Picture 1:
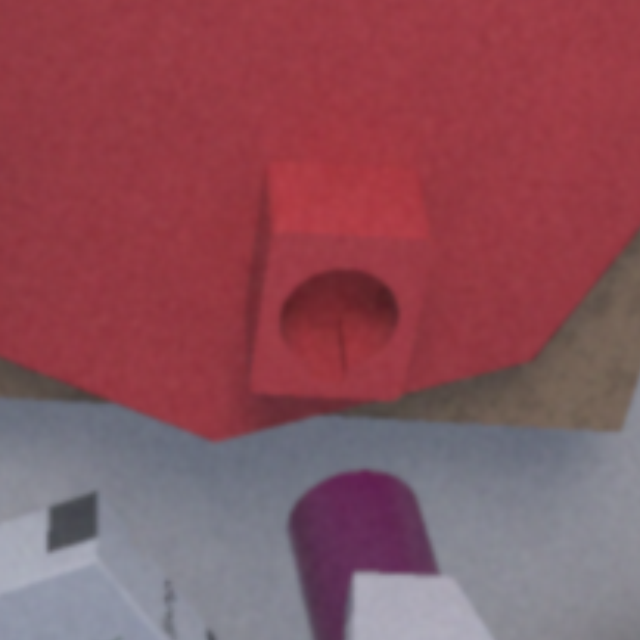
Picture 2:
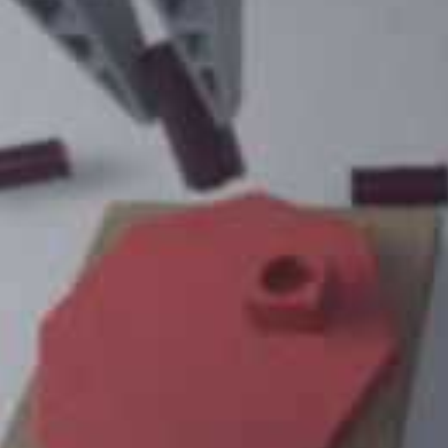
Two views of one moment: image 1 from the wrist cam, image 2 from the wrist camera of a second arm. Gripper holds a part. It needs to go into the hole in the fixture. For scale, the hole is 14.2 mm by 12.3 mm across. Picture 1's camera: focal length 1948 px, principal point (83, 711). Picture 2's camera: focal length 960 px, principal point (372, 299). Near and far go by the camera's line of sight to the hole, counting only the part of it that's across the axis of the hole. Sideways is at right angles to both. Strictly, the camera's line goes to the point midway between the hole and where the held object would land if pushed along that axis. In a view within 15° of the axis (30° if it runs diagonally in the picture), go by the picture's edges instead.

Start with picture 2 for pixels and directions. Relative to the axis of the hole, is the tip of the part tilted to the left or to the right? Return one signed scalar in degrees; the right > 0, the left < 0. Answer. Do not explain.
-3
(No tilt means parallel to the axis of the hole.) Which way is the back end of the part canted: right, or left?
It's canted right.
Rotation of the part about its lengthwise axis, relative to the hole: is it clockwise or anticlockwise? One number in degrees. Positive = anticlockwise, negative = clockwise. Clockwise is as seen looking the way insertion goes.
0
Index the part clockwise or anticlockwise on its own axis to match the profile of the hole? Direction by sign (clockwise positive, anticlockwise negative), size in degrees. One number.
0
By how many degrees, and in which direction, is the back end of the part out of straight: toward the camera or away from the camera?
5°, away from the camera
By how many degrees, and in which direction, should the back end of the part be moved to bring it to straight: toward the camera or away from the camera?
5°, toward the camera
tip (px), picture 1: (353, 521)
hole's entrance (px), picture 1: (338, 318)
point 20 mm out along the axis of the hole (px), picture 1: (355, 443)
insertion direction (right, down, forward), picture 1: [0.01, -0.73, 0.68]
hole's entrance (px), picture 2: (284, 275)
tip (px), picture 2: (209, 173)
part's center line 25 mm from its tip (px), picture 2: (173, 73)
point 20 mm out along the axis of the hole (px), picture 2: (261, 220)
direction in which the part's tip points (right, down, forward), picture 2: [0.15, 0.67, 0.73]
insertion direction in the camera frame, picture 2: [0.18, 0.59, 0.79]
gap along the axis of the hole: 38.0 mm
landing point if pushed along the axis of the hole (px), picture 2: (258, 283)
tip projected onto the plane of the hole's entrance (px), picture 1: (321, 269)
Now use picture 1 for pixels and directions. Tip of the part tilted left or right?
Left
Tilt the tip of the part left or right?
Right
